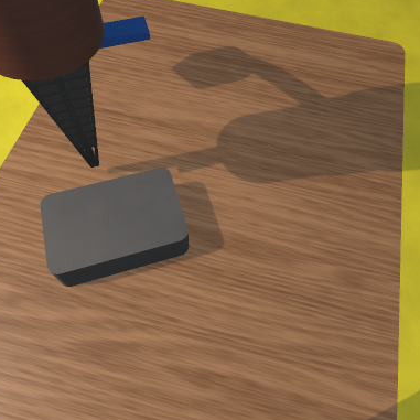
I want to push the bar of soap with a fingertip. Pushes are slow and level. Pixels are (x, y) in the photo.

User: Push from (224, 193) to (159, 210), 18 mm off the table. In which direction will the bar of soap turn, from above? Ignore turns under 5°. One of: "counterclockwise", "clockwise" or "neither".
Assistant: neither
